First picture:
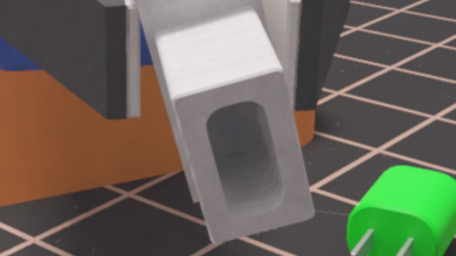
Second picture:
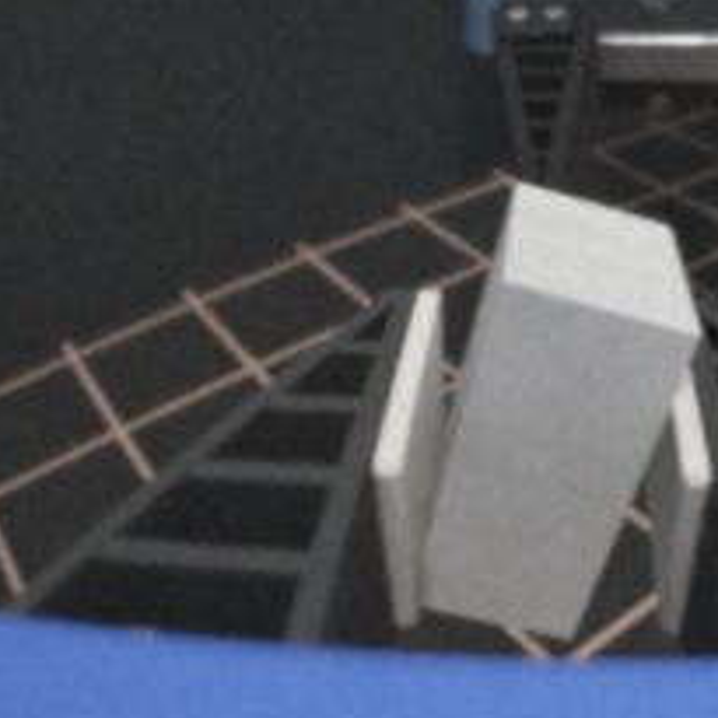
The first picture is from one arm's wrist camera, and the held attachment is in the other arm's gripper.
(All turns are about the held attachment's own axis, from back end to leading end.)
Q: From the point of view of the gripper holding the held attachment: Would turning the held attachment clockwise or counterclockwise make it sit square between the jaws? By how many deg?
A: 14.9° counterclockwise
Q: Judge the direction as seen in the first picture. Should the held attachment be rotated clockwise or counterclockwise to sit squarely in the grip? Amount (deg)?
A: 14.9° clockwise
